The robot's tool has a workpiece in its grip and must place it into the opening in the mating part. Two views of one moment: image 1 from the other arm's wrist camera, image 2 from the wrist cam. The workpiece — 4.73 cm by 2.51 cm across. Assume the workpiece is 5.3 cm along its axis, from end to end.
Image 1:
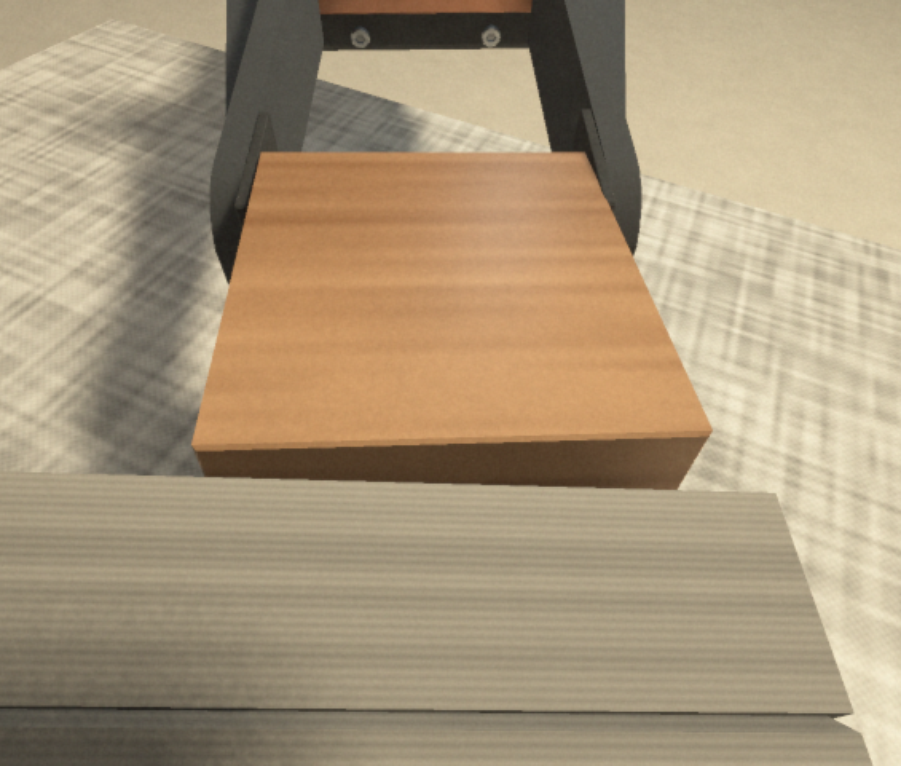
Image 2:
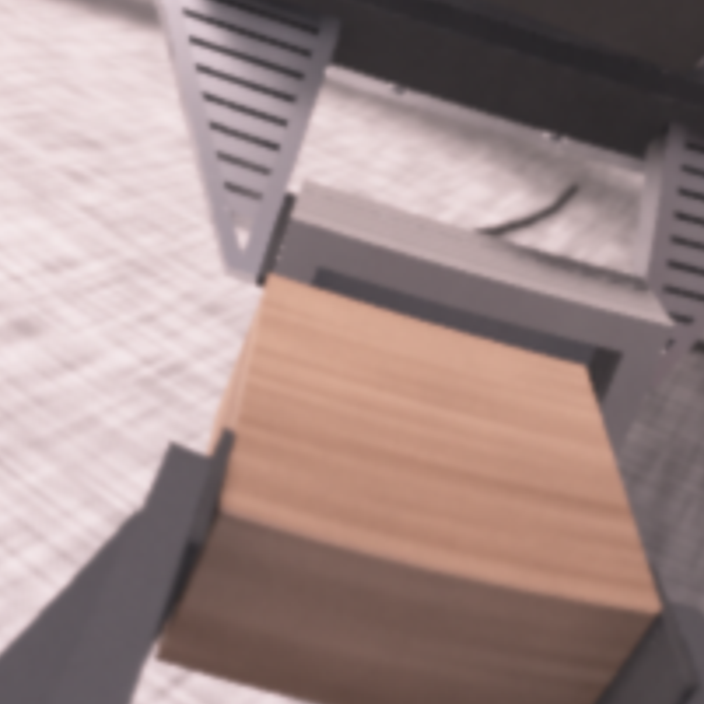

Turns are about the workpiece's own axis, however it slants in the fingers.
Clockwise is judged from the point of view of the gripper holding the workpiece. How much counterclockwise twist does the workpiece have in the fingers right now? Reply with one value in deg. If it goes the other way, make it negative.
2.3
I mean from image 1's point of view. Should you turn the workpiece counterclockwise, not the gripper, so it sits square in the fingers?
yes
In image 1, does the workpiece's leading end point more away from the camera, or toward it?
toward
